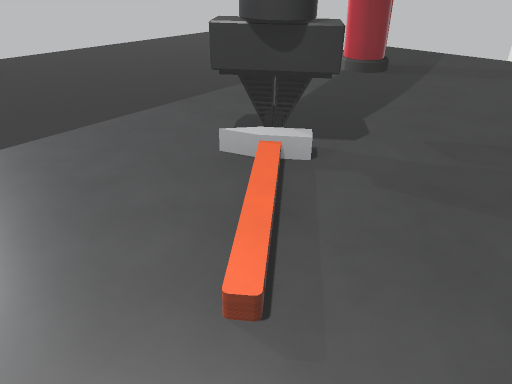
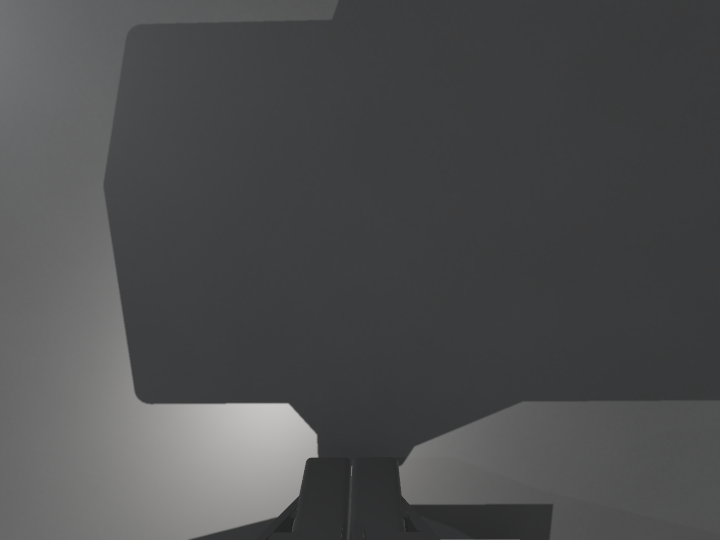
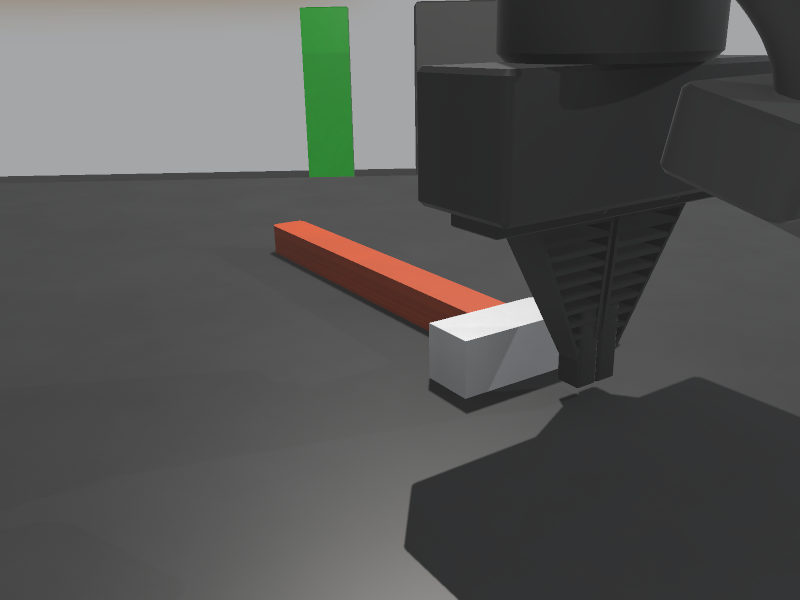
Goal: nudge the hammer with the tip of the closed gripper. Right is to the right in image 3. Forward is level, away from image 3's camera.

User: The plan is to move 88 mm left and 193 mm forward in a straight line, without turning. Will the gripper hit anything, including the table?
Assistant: Yes
